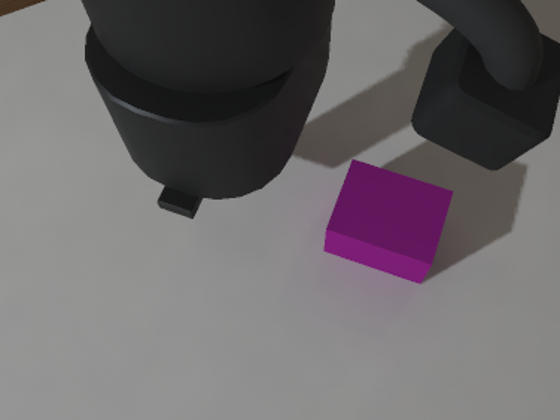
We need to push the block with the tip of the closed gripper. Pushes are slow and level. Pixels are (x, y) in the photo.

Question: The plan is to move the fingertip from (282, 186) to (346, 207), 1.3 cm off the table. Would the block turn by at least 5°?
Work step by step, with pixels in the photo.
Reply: In the photo, it goes mostly right.
The center of mass is at (386, 222).
The push's line passes through the center of mass.
Pushing right, through the center of mass, slides it with almost no turn.
Answer: No
